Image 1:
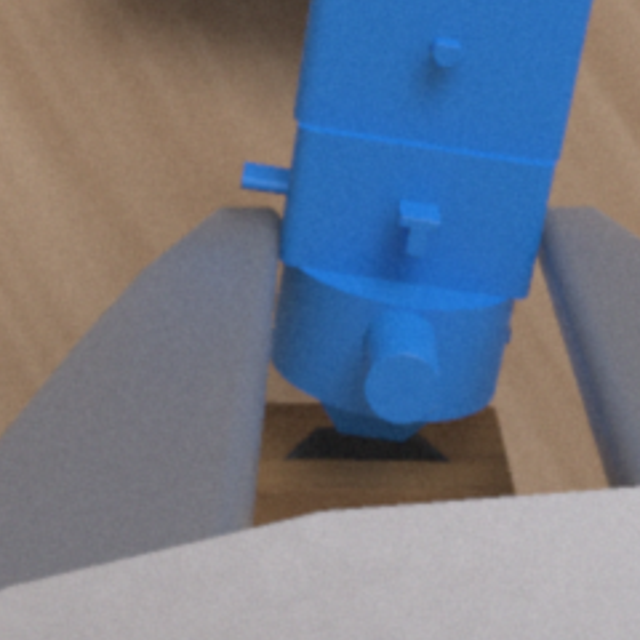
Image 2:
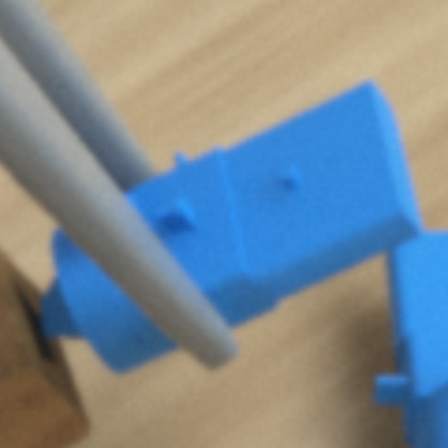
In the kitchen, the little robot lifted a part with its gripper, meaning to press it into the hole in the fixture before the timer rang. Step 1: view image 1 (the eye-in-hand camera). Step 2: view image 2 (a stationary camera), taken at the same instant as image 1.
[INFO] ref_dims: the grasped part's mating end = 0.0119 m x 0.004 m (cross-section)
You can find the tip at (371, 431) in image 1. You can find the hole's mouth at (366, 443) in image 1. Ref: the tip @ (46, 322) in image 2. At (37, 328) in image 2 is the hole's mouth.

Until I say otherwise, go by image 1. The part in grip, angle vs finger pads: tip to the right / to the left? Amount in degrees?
Left, 9°
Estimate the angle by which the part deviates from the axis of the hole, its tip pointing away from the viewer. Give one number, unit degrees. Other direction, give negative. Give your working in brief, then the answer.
If it were straight, the part would be seen about 62° from end-on
It's seen about 63° from end-on
Its tail end leans 63 - 62 = 1° away from the viewer, so its tip points toward the viewer
Final answer: -1
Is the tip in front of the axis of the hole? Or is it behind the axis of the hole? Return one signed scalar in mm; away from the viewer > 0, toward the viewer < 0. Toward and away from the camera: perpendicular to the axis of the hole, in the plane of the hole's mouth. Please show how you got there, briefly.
Image 1: tip at (371, 431), hole at (366, 443)
Image 2: tip at (46, 322), hole at (37, 328)
Let g be the gap along the axis, d the offset away from image 1's camera, and s the offset to the right in image 1
s ≈ 0.4 mm
In image 1 it looks 1.2 mm out along the axis: 0.88 g + 0.48 d = 1.2
In image 2 it looks -0.1 mm across the axis (down is positive): 0.74 d + 0.68 s = -0.1
Solving: g = 1.6 mm, d = -0.5 mm
Final answer: -0.5
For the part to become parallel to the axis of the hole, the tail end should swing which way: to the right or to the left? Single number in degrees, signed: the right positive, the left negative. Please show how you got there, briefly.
Tip at (371, 431)
30 mm back along its center line: (425, 131)
If it were straight, that would be at (383, 129)
The difference has a component of 42.2 px to the right
At about 11.25 px/mm, that's 42.2 / 11.25 = 3.8 mm
Its tail end leans asin(3.8 / 30) = 7° that way, so its tip points to the left
Final answer: -7
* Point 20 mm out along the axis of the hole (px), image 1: (374, 248)
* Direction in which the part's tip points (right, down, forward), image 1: [-0.16, 0.94, 0.29]
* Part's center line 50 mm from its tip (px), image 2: (386, 161)
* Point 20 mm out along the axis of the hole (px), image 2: (165, 250)
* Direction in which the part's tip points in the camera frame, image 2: [-0.84, 0.39, 0.37]
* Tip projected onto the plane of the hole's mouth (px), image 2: (36, 328)
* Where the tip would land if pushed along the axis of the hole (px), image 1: (370, 446)
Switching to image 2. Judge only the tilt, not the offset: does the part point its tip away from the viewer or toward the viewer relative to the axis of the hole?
Away
